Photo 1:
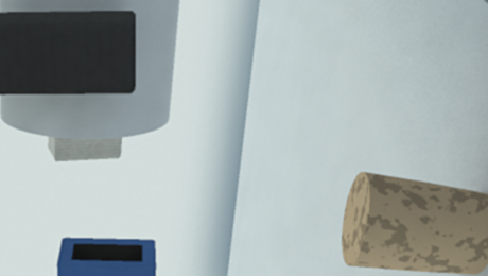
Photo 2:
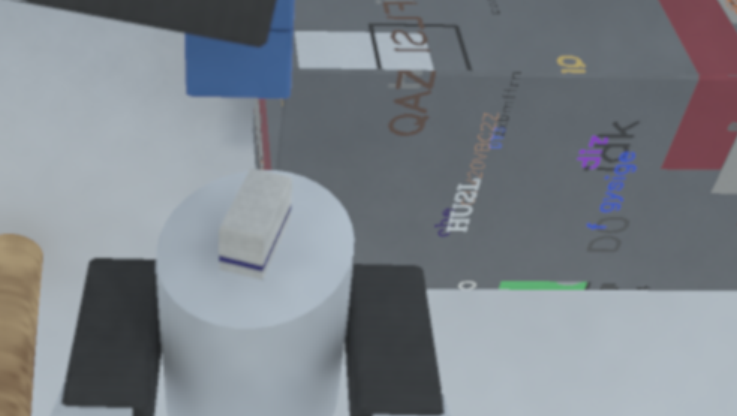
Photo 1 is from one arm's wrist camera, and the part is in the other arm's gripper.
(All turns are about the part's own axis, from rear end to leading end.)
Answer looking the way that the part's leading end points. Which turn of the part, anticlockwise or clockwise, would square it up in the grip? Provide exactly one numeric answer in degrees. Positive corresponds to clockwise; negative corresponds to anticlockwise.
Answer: 17
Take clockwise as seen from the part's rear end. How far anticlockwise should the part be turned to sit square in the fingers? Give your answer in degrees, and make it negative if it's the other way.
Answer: -17
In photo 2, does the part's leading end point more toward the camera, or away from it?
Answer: Toward
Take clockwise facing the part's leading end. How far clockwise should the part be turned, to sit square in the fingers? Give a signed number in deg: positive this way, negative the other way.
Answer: -17
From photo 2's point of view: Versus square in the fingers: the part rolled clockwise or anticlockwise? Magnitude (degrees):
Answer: 17° clockwise
